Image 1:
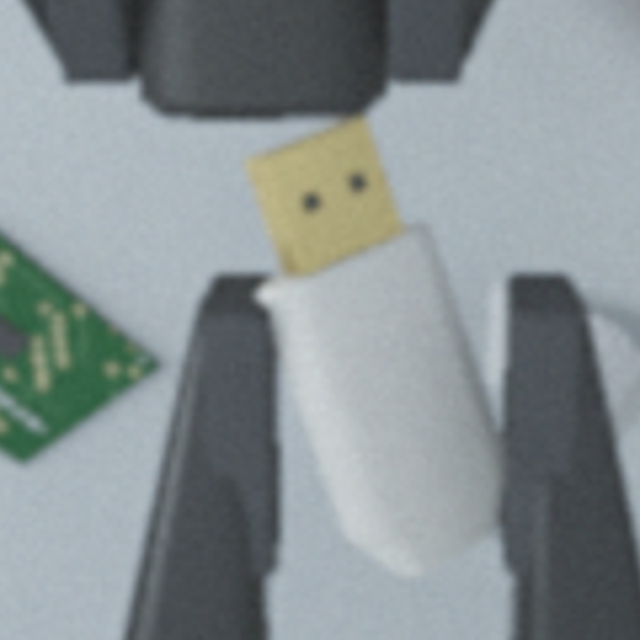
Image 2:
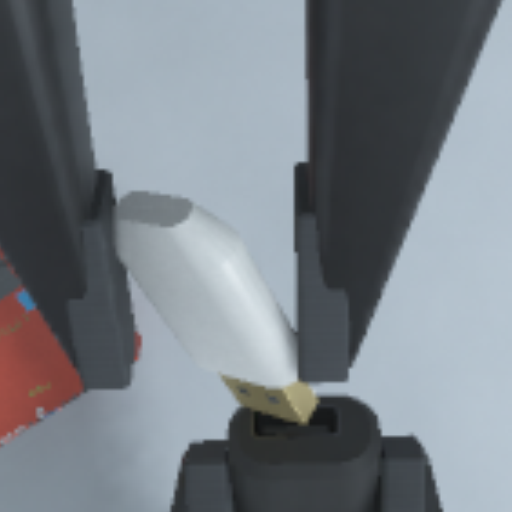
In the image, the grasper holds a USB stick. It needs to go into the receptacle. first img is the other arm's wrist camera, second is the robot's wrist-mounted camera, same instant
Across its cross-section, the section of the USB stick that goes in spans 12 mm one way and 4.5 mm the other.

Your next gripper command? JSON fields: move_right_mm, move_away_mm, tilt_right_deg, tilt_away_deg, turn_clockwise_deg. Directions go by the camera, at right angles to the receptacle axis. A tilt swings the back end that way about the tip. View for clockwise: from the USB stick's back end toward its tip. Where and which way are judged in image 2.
{"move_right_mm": 2.4, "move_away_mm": -1.3, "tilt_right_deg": 19, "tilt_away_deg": 3, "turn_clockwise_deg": -31}

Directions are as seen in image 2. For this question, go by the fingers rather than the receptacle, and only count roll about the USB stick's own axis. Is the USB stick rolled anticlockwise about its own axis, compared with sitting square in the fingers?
no

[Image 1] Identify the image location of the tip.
(304, 136)

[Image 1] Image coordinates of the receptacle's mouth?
(277, 107)

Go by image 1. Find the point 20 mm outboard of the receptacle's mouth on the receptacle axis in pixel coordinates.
(280, 312)

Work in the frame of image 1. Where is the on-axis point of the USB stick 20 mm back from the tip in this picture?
(371, 331)

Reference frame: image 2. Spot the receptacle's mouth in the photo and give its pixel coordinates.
(295, 421)

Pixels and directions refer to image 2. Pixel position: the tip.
(278, 403)

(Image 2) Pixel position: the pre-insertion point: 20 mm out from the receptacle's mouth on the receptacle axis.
(293, 333)

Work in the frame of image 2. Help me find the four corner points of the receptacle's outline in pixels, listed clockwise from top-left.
(253, 409), (336, 407), (337, 433), (254, 436)

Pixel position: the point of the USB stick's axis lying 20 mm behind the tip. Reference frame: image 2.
(228, 325)

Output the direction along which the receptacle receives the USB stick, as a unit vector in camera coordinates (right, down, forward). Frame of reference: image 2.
[0.02, 0.58, 0.82]

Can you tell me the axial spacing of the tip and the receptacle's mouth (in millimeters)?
3 mm

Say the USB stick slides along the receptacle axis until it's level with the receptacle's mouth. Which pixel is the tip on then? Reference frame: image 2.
(279, 415)

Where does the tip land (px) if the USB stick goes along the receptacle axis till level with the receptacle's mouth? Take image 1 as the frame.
(304, 105)

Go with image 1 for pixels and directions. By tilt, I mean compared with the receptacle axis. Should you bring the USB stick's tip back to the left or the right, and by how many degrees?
The right, 18°

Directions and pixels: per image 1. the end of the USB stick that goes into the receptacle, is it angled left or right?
left
